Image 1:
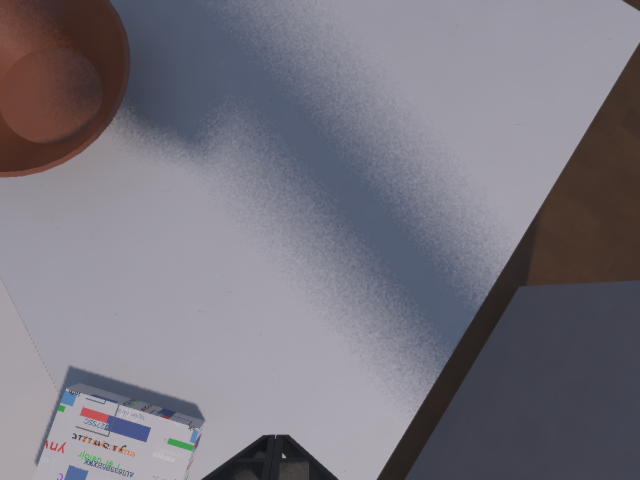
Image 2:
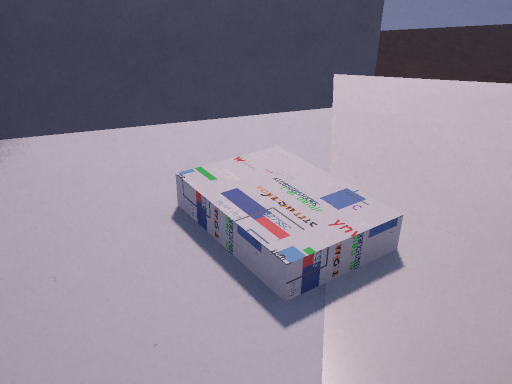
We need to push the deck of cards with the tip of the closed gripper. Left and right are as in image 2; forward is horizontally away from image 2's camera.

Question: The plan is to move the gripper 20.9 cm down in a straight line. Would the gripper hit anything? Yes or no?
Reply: Yes
